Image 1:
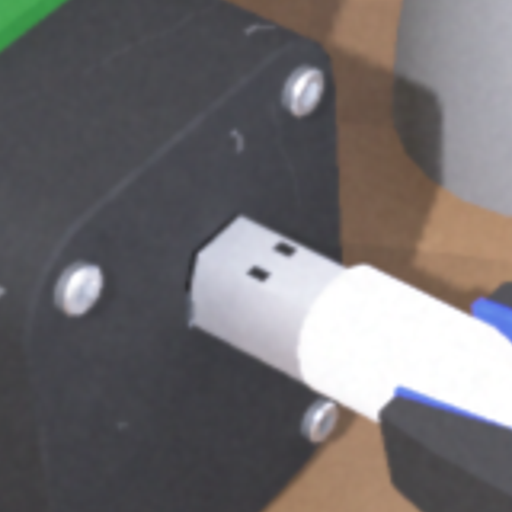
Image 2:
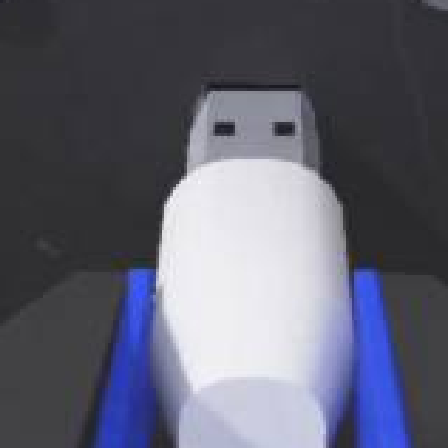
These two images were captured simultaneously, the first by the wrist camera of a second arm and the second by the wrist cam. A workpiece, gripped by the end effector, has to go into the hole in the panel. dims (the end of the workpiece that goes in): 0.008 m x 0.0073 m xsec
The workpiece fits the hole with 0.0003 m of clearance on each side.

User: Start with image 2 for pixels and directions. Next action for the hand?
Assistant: It's lined up and straight, so guide it straight in.
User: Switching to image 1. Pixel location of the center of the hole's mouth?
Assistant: (218, 265)
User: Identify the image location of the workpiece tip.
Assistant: (220, 265)
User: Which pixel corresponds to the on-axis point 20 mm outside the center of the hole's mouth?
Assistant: (412, 364)
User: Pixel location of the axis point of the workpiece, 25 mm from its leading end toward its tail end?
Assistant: (465, 390)
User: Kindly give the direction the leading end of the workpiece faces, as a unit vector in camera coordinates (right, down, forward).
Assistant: [-0.83, -0.39, 0.41]
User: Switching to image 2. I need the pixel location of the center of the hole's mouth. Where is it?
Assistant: (252, 141)
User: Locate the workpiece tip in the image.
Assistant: (254, 142)
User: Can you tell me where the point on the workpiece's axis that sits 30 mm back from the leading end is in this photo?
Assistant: (251, 425)
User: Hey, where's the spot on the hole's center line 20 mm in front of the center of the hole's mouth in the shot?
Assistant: (251, 309)
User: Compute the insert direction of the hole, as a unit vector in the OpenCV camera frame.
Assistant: [-0.01, -0.46, 0.89]
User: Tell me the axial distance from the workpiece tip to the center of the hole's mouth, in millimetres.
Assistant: 0.2 mm
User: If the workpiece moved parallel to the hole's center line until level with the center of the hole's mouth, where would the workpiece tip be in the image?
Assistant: (254, 141)
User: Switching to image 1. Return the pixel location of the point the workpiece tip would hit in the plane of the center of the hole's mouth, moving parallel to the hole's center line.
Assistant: (218, 264)
